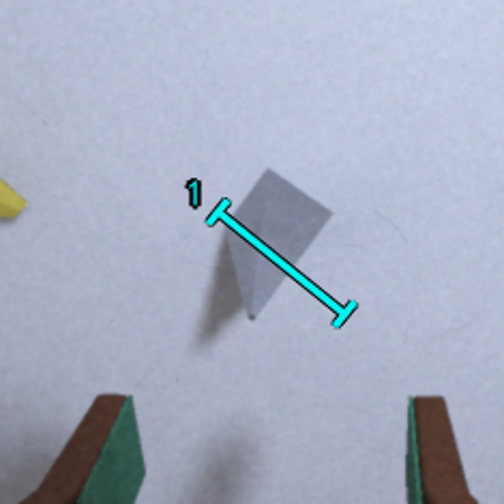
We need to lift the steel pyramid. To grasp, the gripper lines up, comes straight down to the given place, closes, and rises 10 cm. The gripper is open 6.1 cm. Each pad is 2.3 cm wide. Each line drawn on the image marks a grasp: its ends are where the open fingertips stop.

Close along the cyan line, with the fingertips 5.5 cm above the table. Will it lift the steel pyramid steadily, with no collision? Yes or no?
Yes
